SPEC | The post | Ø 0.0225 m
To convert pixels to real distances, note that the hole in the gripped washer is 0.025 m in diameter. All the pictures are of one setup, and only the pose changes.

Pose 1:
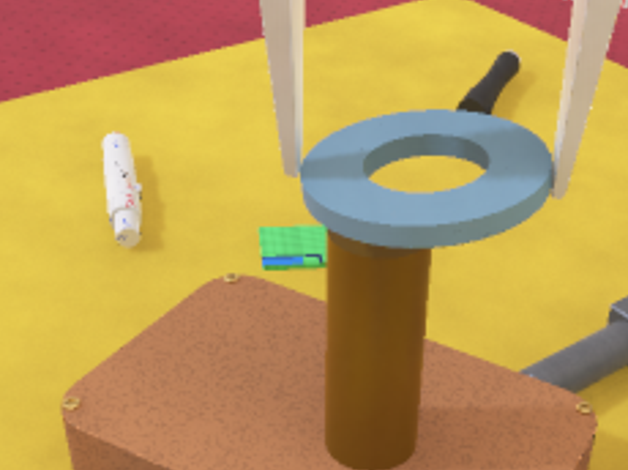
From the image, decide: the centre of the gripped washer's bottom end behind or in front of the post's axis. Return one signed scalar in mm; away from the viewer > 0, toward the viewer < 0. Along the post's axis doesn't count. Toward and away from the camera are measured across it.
-5
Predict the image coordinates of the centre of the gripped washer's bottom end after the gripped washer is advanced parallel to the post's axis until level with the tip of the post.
(423, 245)

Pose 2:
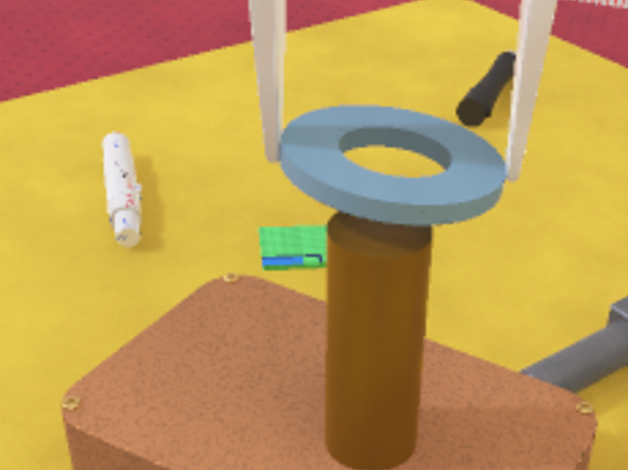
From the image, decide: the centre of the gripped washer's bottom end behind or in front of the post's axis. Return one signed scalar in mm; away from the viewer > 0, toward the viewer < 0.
16
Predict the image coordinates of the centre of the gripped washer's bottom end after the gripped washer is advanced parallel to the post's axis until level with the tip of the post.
(391, 191)

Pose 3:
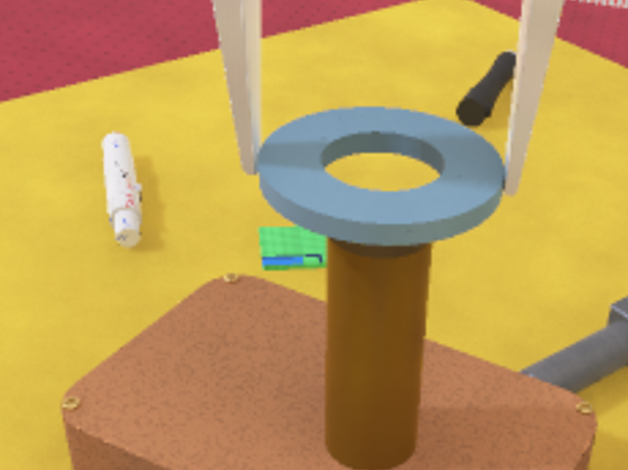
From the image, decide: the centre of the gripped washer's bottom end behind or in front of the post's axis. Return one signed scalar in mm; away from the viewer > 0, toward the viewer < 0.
0
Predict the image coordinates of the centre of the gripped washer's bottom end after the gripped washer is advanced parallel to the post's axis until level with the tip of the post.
(380, 229)
